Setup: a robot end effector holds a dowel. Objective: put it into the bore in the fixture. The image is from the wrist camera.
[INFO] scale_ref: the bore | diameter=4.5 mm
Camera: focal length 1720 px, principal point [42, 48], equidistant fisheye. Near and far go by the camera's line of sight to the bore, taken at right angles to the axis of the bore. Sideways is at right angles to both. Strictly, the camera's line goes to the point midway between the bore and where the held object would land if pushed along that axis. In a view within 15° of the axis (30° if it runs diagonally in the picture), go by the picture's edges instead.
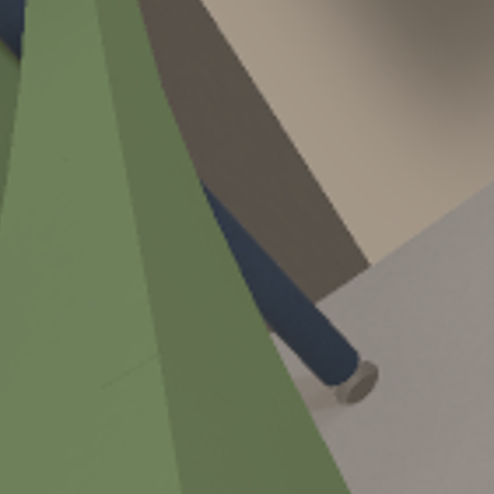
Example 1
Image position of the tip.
[341, 368]
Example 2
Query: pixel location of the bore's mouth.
[356, 383]
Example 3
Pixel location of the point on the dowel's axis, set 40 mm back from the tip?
[46, 49]
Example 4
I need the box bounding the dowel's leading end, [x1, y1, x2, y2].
[321, 349, 361, 387]
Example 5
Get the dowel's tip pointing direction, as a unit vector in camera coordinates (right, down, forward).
[0.63, 0.68, 0.37]
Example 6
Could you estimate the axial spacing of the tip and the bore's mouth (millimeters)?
2.4 mm
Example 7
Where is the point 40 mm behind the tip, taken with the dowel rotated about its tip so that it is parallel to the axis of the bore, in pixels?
[31, 72]
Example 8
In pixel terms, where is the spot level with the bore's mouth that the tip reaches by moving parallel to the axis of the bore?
[356, 383]
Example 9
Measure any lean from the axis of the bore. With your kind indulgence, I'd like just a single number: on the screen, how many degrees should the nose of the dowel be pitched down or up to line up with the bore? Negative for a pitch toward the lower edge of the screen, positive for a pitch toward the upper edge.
+3°
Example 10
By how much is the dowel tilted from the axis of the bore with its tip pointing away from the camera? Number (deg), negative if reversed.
-2
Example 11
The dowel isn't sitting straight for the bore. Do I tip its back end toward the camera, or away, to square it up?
Toward
